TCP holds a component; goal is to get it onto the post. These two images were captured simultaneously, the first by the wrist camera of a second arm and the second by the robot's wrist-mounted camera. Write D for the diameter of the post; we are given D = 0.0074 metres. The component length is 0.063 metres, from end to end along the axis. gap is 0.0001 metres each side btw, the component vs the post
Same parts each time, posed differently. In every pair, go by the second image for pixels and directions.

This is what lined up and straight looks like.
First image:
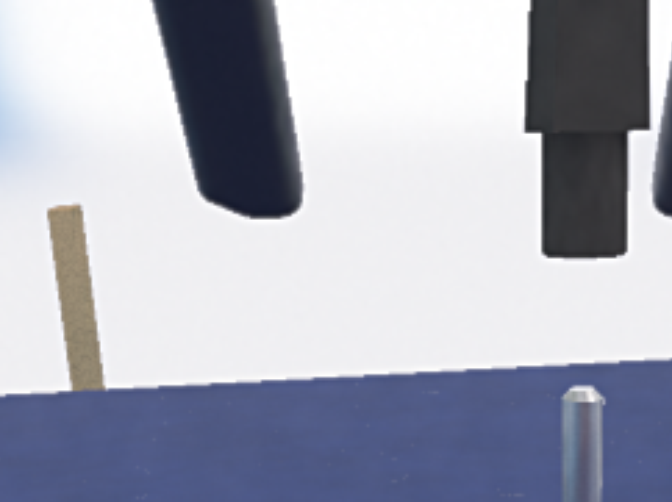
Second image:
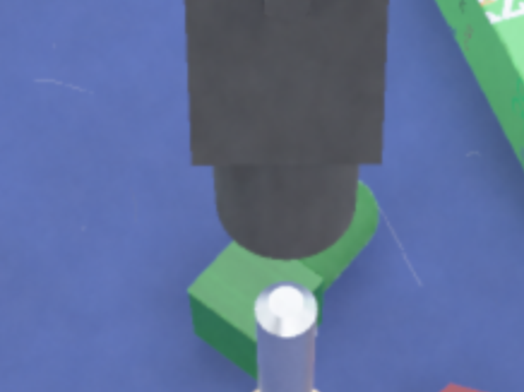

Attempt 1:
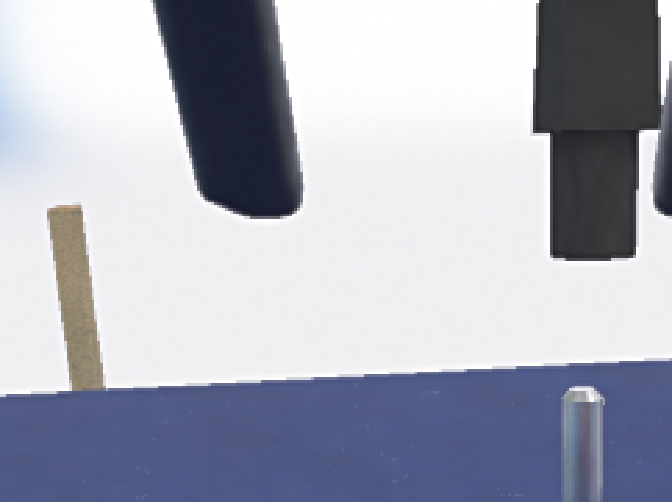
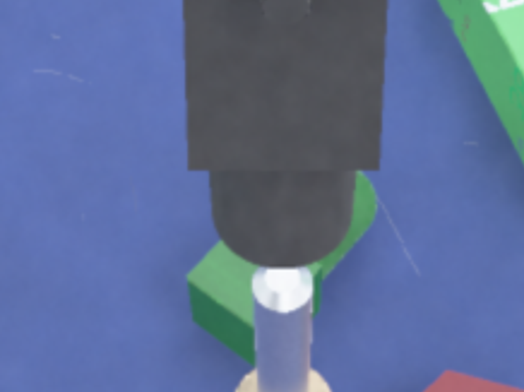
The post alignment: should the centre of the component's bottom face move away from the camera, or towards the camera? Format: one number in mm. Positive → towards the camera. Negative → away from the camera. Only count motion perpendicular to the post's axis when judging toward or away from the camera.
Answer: -4.5

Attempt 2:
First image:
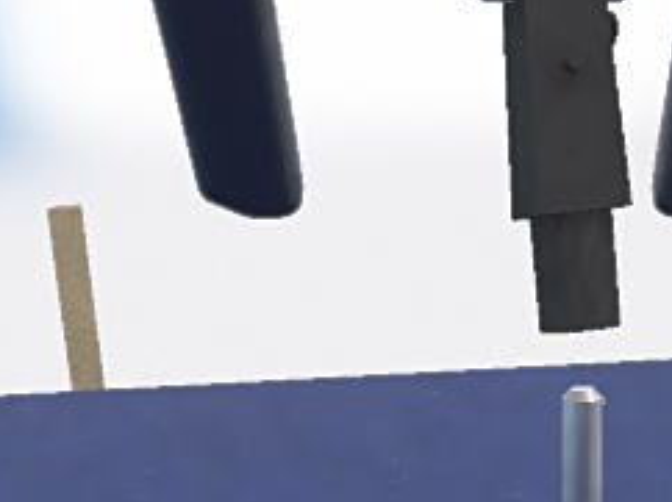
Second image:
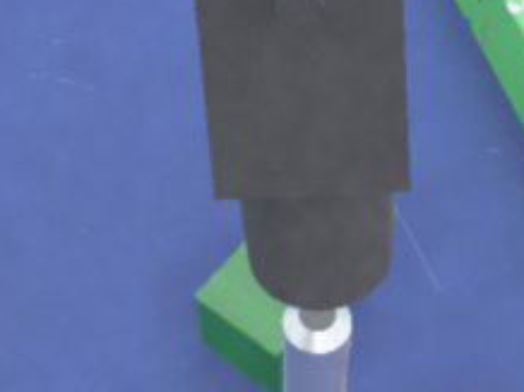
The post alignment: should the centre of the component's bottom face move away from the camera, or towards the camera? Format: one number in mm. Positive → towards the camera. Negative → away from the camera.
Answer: 2.0
